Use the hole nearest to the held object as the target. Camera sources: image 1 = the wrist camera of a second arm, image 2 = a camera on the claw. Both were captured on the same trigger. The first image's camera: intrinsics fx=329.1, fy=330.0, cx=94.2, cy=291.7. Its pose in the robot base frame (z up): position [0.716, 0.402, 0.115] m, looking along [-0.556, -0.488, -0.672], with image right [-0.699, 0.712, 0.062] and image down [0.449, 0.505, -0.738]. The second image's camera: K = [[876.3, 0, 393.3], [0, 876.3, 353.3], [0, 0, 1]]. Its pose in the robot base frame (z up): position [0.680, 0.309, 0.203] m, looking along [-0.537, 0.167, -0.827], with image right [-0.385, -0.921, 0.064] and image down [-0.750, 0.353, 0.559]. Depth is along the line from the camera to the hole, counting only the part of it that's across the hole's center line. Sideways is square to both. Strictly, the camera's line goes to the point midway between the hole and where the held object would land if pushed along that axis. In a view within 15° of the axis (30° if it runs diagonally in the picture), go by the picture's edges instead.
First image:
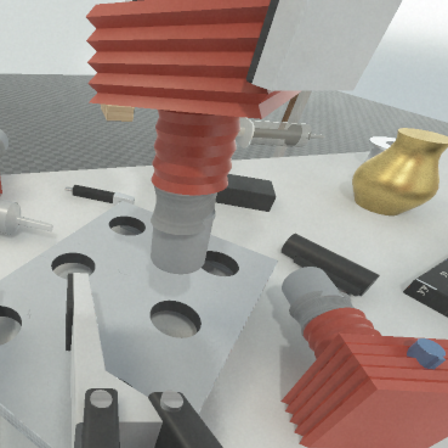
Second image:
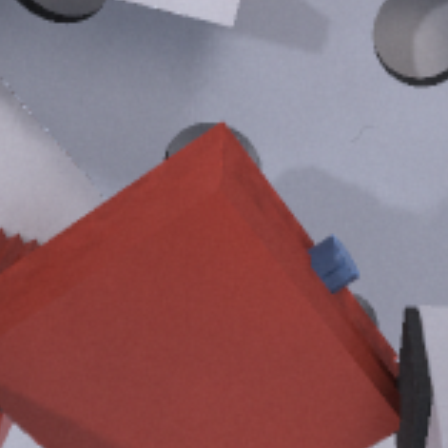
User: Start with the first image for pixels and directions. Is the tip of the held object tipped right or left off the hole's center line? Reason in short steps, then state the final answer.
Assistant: Tip at (176, 259)
50 mm back along its center line: (201, 98)
If it were straight, that would be at (222, 101)
The difference has a component of 21.6 px left
At about 3.97 px/mm, that's 21.6 / 3.97 = 5.4 mm
Its back end leans asin(5.4 / 50) = 6° that way, so its tip points right
=> Right
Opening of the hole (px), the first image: (175, 318)
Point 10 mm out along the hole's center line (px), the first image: (181, 300)
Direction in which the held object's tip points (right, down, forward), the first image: [0.03, 0.78, 0.62]
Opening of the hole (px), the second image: (213, 169)
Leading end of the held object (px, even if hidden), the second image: (206, 200)
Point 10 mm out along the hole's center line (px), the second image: (208, 187)
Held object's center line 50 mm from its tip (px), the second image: (199, 325)
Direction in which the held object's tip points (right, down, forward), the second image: [-0.16, -0.50, 0.85]
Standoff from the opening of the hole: 29.8 mm
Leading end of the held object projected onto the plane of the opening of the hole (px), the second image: (222, 144)
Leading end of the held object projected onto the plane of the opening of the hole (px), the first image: (160, 317)
